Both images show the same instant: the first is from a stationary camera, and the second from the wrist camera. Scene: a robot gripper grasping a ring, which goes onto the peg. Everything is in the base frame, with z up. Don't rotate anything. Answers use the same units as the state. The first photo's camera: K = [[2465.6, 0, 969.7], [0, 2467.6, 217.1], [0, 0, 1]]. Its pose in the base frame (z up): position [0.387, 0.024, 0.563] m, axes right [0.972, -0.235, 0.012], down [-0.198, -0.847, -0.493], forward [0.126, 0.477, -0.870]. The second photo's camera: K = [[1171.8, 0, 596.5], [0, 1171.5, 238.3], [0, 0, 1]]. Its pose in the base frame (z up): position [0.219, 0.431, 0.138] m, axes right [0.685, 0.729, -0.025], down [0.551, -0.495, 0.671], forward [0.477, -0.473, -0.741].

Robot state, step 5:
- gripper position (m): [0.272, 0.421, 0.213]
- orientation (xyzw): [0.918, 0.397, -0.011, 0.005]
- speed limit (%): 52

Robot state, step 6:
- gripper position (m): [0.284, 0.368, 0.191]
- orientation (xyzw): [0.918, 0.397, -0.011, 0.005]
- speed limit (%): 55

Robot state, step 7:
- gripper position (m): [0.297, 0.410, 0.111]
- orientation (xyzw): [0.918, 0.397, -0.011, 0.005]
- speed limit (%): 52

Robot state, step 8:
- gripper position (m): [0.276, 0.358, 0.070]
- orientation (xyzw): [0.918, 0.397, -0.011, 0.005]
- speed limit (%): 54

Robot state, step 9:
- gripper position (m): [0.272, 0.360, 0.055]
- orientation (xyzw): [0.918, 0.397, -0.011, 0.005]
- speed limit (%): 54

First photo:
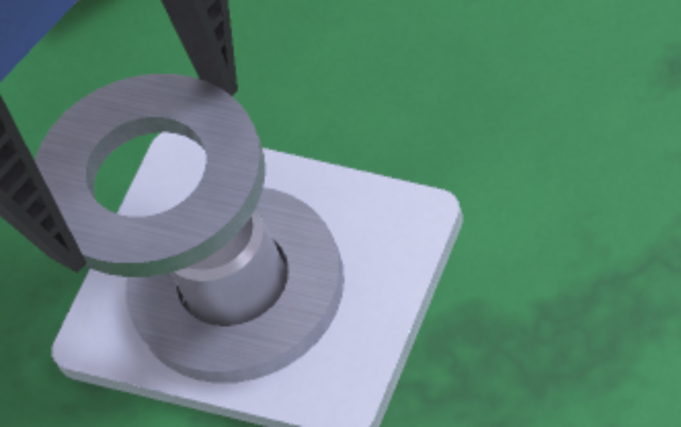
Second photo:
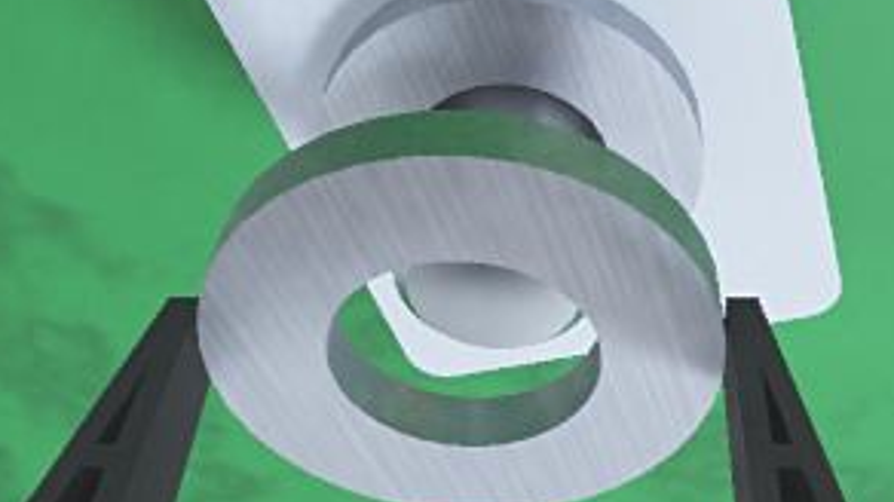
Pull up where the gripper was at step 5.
[0.272, 0.421, 0.213]
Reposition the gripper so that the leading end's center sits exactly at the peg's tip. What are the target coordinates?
[0.281, 0.353, 0.040]
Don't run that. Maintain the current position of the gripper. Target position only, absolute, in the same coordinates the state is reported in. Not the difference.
[0.272, 0.360, 0.055]
